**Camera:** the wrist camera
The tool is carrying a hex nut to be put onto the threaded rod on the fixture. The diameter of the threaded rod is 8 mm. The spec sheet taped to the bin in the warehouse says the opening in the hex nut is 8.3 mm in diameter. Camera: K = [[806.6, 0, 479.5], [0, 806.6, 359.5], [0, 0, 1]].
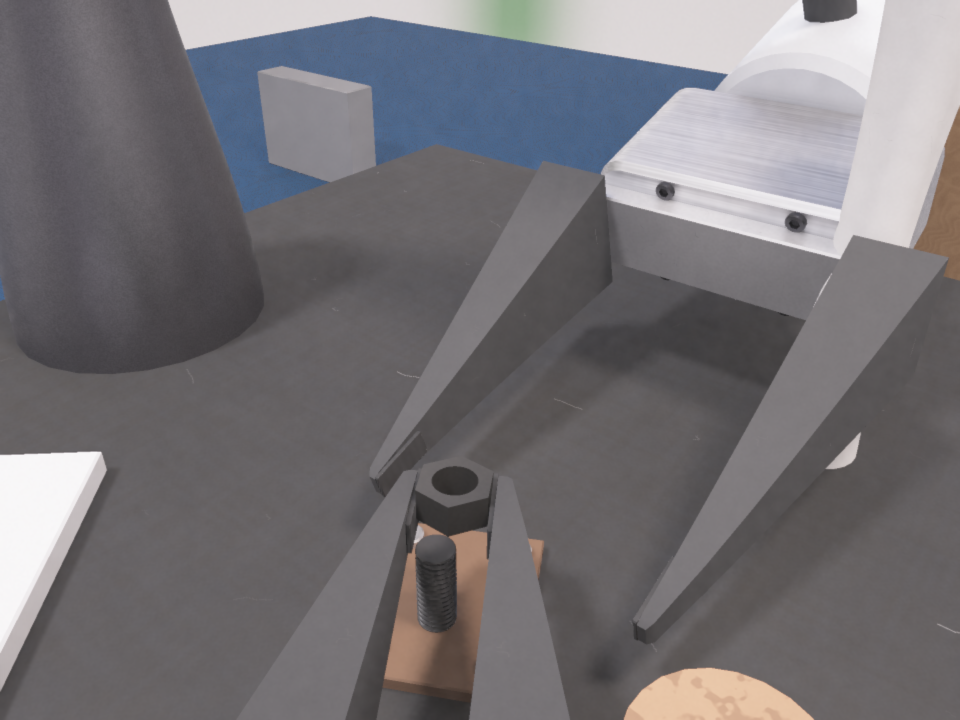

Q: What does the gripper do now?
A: Tilt the hex nut's upper end 2° towards the camera, pivoting on its leading end. Shift the hex nut 3.6 mm left. Then push it straight on.
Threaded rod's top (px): [435, 548]
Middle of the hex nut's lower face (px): [454, 510]
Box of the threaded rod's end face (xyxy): [415, 533, 456, 563]
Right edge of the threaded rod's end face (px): [456, 547]
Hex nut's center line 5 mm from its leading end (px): [454, 488]
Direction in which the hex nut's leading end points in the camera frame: [-0.02, 0.87, 0.50]
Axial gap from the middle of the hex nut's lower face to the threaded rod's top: 9.4 mm
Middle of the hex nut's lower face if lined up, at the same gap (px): [434, 510]
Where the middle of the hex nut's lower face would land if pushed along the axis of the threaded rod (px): [455, 547]
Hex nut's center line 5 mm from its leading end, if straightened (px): [454, 489]
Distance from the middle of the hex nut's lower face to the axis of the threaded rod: 3.6 mm
